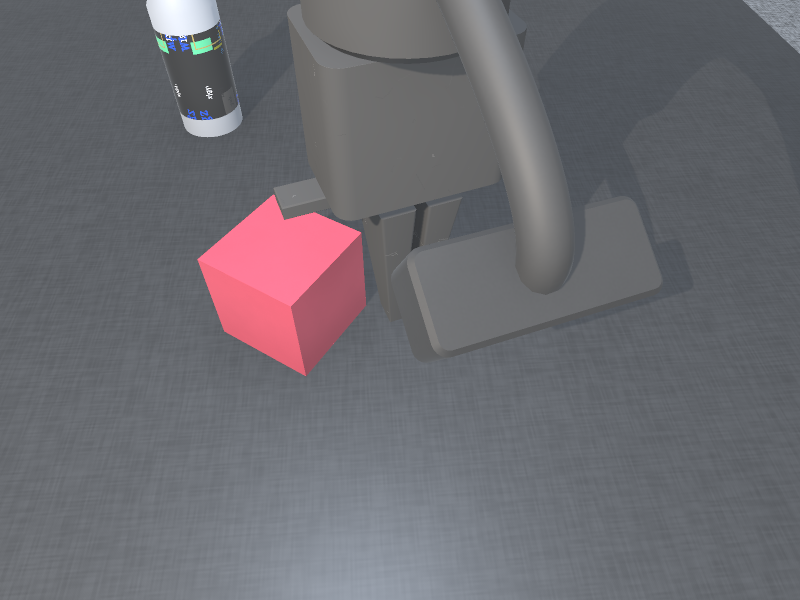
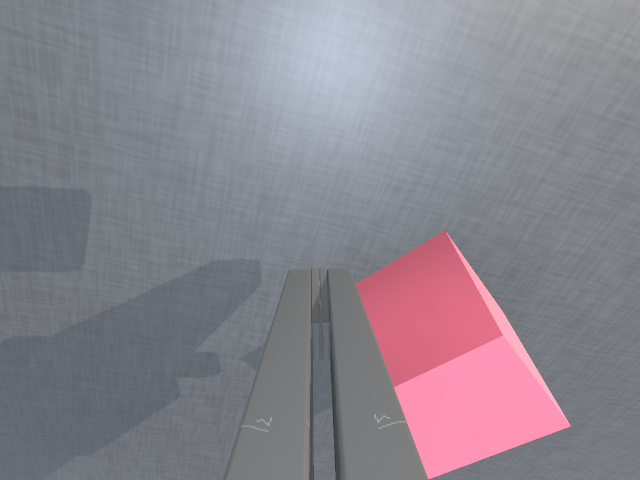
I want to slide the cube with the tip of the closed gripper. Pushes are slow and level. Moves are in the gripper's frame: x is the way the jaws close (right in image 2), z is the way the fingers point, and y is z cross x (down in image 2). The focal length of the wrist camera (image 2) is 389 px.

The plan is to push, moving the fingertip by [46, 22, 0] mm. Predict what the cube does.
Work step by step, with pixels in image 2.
The push goes from [319, 283] to [455, 330].
In image 2, it goes mostly right.
The center of mass is at [435, 353]. Projected to the push's height, it's at [444, 379].
The push's line passes above the center of mass.
Pushing right, above the center of mass, turns it clockwise.
Answer: It slides, and turns clockwise by about 25° (seen from above).
